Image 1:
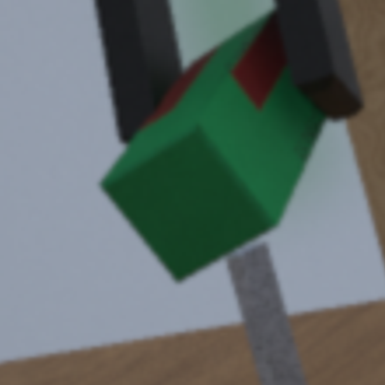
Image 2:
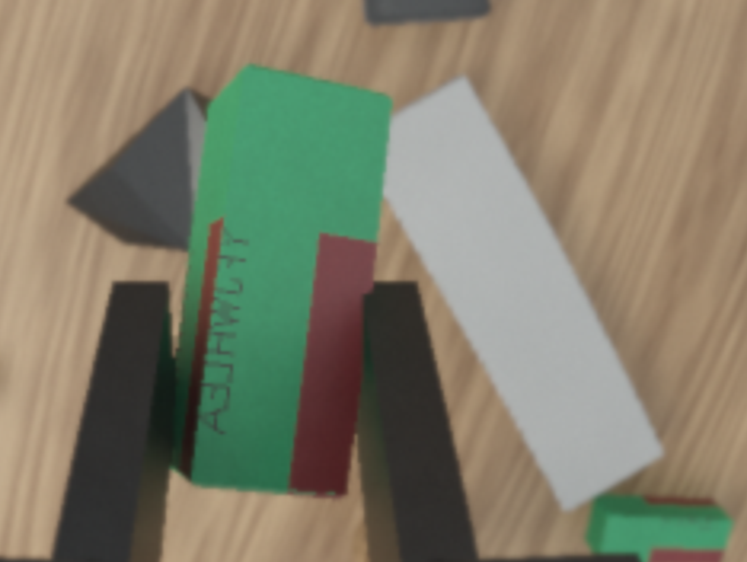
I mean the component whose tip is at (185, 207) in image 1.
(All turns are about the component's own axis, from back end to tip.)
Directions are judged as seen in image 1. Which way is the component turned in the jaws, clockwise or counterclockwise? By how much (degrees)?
16.1° counterclockwise
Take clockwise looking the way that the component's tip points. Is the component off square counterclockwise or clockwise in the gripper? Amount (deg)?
16.1° clockwise
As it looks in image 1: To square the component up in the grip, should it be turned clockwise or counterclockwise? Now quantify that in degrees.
16.1° clockwise
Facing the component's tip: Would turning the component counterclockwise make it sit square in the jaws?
No
